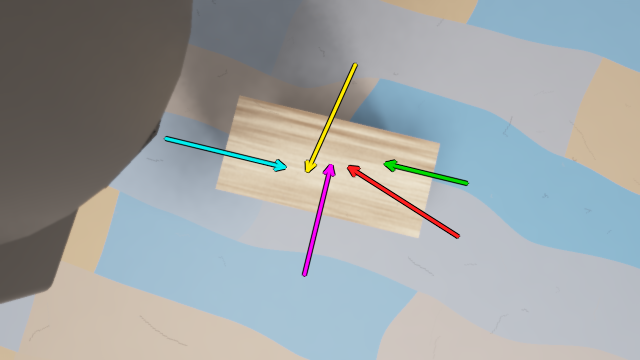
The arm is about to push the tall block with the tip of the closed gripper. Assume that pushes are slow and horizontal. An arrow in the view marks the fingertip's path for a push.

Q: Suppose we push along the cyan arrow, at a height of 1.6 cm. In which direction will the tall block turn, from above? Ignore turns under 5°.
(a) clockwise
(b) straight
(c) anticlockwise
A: b
